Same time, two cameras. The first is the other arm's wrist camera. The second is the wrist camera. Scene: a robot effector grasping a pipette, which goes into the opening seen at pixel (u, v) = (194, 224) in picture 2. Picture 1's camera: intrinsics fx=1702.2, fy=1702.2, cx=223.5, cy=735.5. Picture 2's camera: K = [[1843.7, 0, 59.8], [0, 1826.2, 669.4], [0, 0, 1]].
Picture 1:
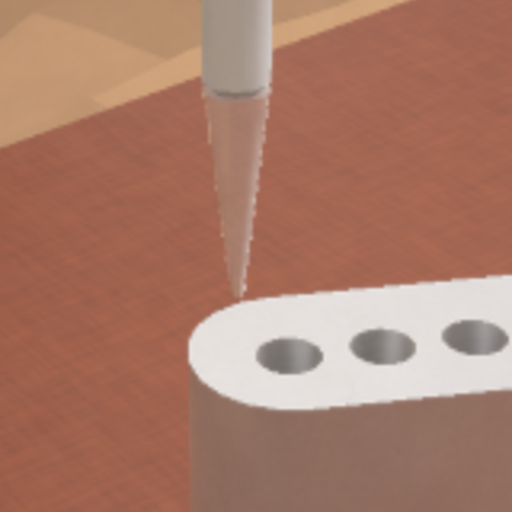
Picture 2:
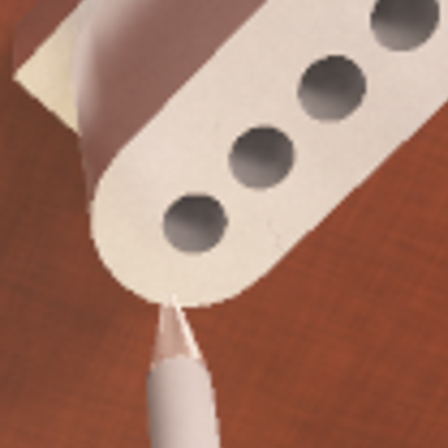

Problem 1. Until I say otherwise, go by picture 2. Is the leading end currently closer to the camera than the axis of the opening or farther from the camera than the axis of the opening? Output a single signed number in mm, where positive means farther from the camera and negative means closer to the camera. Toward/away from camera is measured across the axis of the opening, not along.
4.3
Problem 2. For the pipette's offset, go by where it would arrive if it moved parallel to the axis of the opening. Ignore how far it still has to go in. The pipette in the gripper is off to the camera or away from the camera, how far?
Away from the camera, 4.3 mm.
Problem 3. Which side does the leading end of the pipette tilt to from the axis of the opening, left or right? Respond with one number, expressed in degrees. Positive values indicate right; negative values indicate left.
2
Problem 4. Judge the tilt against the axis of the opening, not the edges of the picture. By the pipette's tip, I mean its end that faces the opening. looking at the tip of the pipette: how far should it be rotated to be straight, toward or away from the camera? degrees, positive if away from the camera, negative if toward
-3°
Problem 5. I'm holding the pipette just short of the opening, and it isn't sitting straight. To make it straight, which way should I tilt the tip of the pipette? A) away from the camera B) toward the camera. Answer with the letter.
B
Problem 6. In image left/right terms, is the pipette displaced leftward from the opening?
Yes
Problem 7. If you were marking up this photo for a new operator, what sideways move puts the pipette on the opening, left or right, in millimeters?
Right, 4.9 mm
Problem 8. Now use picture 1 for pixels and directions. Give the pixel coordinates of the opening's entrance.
[289, 355]
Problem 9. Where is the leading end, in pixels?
[237, 293]
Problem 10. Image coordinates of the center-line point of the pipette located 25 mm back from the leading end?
[236, 67]
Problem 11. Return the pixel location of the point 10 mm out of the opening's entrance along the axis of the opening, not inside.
[292, 278]
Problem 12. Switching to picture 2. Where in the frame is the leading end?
[169, 298]
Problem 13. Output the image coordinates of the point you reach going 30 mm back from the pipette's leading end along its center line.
[181, 412]
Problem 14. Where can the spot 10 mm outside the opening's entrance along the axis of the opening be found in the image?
[203, 259]
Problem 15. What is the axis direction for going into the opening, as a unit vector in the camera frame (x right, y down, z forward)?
[-0.04, -0.61, 0.79]
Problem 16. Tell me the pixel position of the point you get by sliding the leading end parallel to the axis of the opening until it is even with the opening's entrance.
[162, 264]
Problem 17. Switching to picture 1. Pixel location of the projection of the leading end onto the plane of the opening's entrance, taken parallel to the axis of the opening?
[236, 365]
